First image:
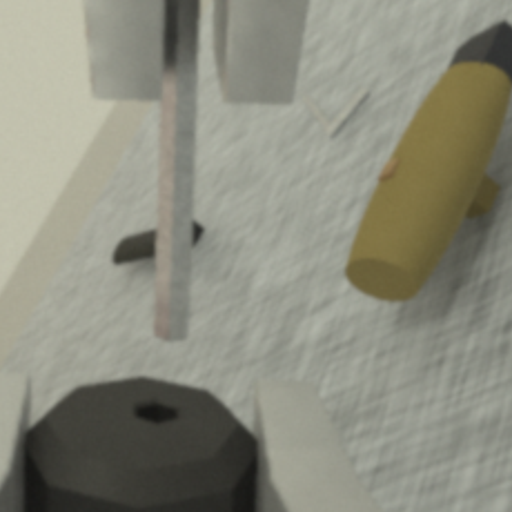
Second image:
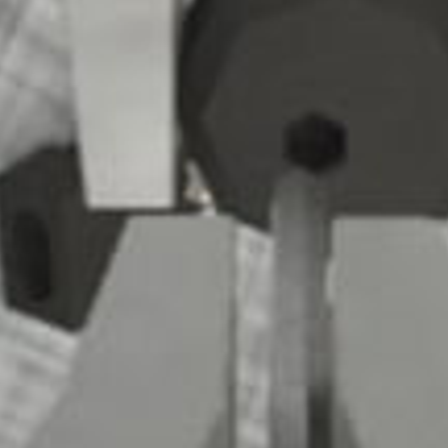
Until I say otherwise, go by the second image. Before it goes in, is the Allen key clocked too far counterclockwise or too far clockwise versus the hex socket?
clockwise
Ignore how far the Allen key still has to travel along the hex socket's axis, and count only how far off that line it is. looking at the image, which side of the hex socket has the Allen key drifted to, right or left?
left
